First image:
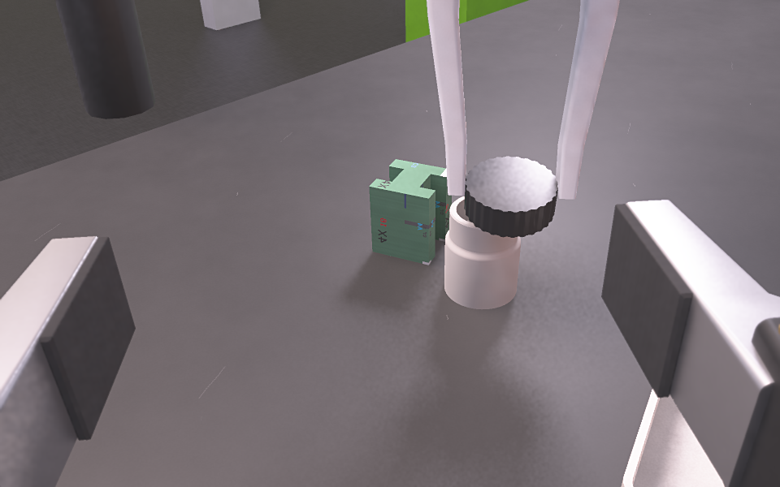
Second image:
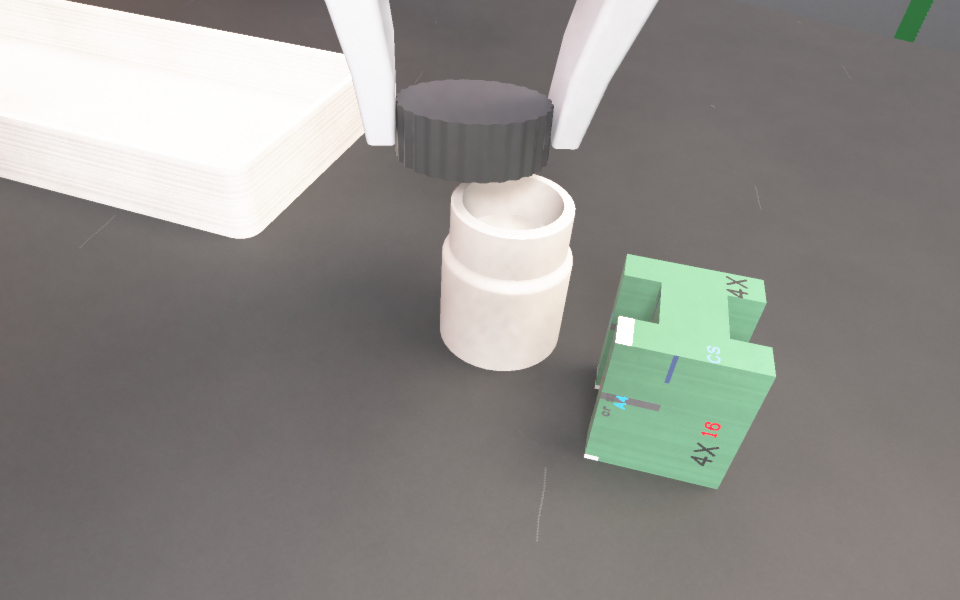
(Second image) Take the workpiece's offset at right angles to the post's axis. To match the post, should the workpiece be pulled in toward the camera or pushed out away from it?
Pulled in
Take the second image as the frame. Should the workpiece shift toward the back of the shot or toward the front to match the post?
Toward the front
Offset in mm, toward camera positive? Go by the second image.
-9 mm
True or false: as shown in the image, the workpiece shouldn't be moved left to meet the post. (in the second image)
True
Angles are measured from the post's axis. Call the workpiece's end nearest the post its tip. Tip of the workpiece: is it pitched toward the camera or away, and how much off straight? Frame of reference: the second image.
Toward, 8°
